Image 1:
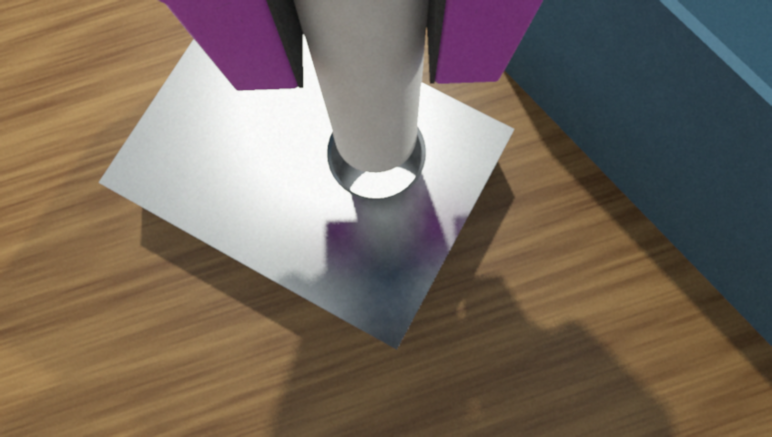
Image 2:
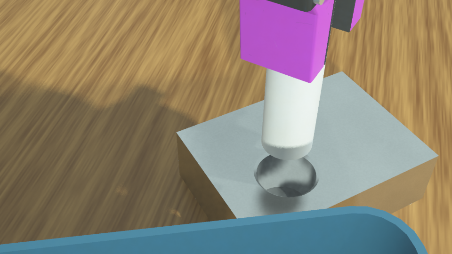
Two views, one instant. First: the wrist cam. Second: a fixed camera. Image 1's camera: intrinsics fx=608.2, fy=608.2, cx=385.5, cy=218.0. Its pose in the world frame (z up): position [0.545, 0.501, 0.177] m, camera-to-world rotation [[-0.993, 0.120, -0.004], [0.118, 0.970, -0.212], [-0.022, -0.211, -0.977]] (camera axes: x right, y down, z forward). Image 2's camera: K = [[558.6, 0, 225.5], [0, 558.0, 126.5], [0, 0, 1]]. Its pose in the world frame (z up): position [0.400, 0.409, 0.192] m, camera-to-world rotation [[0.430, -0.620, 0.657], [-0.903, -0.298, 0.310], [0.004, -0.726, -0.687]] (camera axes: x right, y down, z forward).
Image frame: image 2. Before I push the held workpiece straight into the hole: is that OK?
Yes. It's lined up and straight, so slide it straight in.
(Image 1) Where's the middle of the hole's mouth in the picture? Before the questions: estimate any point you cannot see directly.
(376, 152)
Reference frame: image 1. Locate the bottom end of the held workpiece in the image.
(375, 133)
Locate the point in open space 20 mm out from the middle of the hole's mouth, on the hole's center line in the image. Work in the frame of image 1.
(373, 124)
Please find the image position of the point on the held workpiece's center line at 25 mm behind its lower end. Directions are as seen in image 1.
(371, 87)
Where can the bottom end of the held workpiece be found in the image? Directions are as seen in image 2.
(286, 141)
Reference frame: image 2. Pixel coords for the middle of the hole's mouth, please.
(286, 171)
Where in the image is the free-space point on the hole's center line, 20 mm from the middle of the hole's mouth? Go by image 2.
(290, 135)
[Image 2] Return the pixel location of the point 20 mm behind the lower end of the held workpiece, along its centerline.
(291, 101)
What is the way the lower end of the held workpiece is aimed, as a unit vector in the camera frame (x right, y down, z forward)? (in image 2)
[-0.01, 0.72, 0.69]
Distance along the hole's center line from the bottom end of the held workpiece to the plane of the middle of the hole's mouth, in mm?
16.8 mm
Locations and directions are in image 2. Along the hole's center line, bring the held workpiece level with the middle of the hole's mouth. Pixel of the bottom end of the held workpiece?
(283, 171)
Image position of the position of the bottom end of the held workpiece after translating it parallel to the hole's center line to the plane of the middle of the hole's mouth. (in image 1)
(378, 156)
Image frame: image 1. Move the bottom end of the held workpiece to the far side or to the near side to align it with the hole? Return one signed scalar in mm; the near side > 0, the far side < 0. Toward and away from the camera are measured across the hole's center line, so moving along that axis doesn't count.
-1.2
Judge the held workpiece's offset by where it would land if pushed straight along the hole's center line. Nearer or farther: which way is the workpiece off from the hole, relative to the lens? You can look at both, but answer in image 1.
Nearer
